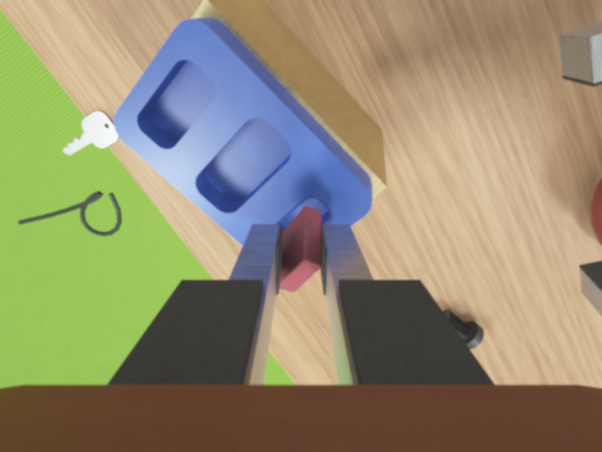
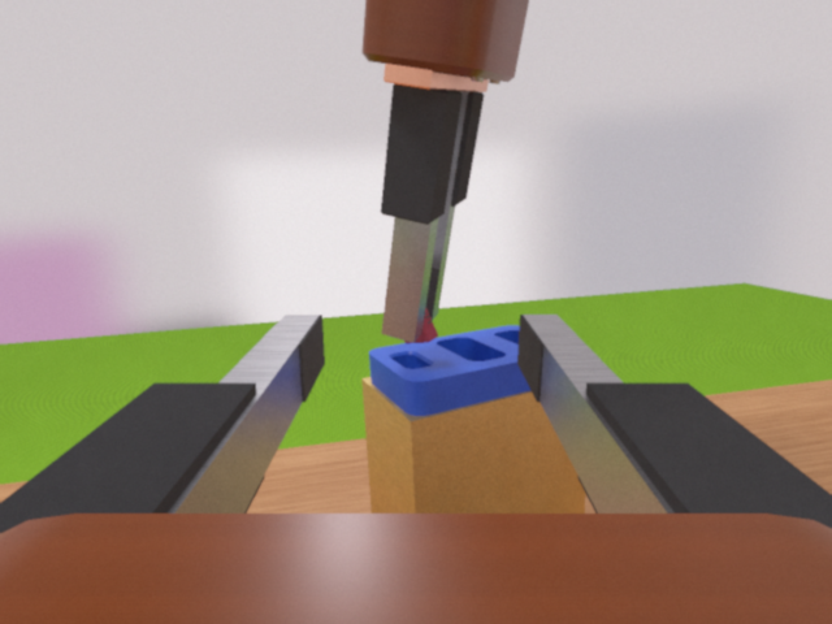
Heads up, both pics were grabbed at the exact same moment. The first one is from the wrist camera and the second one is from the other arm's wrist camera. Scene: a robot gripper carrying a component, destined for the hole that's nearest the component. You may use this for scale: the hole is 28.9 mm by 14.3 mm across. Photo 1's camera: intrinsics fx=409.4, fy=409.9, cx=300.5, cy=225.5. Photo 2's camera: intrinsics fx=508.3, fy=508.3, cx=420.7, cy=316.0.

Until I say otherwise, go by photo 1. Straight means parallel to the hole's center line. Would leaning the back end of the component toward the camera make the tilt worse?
No

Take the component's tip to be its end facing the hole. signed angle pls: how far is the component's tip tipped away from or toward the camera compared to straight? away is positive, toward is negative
-17.8°

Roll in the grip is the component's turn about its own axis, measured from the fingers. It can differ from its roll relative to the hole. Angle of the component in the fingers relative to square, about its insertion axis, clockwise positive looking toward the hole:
+29.5°

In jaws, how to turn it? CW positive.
-29.5°

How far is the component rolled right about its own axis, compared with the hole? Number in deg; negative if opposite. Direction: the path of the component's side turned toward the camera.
-12.9

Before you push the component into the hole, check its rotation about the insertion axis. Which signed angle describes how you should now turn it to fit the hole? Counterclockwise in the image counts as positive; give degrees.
-12.9°

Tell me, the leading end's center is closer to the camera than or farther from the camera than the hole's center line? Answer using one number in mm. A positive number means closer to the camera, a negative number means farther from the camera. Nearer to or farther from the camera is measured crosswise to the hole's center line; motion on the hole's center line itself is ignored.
7.6

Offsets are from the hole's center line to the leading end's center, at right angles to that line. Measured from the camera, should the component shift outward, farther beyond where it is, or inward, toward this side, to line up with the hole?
Outward

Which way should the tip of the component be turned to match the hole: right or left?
Right

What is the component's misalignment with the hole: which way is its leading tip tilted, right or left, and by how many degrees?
Left, 11.7 degrees
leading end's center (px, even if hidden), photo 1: (300, 223)
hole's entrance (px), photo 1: (301, 224)
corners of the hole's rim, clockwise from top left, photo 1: (270, 232), (312, 195), (333, 216), (291, 251)
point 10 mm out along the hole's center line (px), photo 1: (297, 235)
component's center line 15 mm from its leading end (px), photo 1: (299, 250)
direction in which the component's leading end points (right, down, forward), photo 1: [0.02, -0.75, 0.66]
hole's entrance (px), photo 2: (410, 359)
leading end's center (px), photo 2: (421, 339)
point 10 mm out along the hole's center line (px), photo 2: (410, 342)
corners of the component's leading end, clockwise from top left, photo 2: (405, 343), (415, 337), (438, 336), (428, 342)
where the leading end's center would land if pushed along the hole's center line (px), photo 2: (422, 361)
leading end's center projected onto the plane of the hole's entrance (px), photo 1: (304, 210)

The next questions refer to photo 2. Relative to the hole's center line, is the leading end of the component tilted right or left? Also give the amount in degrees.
21.2° right
